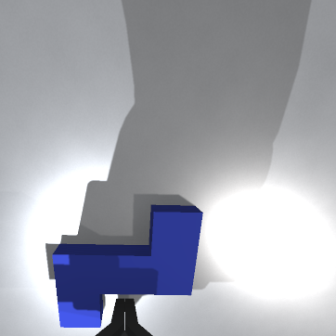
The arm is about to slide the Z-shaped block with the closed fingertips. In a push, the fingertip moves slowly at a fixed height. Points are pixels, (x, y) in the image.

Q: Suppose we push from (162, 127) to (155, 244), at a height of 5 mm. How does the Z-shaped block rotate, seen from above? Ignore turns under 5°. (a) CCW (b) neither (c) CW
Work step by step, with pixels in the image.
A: In the image, it goes mostly down.
The center of mass is at (124, 269).
The push's line passes right of the center of mass.
Pushing down, right of the center of mass, turns it clockwise.
Answer: c
